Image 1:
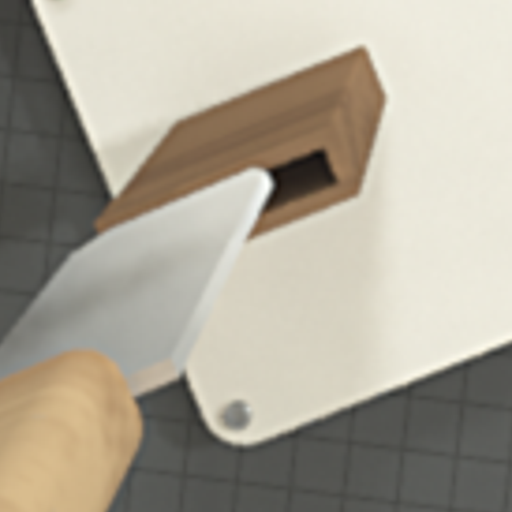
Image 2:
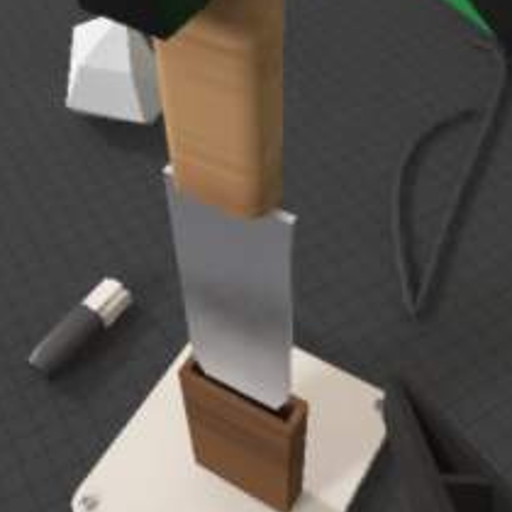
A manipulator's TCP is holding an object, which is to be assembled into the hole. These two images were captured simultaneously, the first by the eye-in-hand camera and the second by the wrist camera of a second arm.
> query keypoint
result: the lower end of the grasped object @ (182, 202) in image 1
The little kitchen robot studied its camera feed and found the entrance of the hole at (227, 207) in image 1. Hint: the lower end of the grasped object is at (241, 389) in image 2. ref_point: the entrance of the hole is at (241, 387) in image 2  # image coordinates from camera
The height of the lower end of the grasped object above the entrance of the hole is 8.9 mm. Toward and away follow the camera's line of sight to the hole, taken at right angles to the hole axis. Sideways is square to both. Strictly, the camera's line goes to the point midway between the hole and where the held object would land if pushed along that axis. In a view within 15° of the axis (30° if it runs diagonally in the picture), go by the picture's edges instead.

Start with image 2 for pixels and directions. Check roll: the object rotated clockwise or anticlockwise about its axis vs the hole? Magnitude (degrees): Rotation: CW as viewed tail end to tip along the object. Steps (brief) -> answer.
Across its tip, its midline runs from (206, 371) to (277, 408)
Matched to the hole, that would run from (207, 371) to (276, 408)
So it's rolled about 1° anticlockwise
Answer: Anticlockwise, 1°
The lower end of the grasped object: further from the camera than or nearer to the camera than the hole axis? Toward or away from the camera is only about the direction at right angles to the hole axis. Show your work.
Image 2: tip at (241, 389), hole at (241, 387)
Image 1: tip at (182, 202), hole at (227, 207)
Let g be the gap along the axis, d the offset away from image 2's camera, and s the offset to the right in image 2
s ≈ -0.2 mm
In image 2 it looks -0.5 mm out along the axis: 0.48 g + 0.88 d = -0.5
In image 1 it looks -5.4 mm across the axis (right is positive): 1.0 d - 0.07 s = -5.4
Solving: g = 8.9 mm, d = -5.4 mm
Answer: Nearer
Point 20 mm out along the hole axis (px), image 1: (202, 252)
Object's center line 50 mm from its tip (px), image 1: (95, 337)
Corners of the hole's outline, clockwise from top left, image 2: (200, 354), (297, 406), (286, 422), (188, 369)
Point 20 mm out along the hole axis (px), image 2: (239, 347)
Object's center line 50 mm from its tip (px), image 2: (233, 268)
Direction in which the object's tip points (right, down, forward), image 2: [0.04, 0.63, 0.77]
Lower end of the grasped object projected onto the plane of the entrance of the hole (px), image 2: (242, 406)
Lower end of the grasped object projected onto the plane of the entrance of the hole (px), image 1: (194, 184)
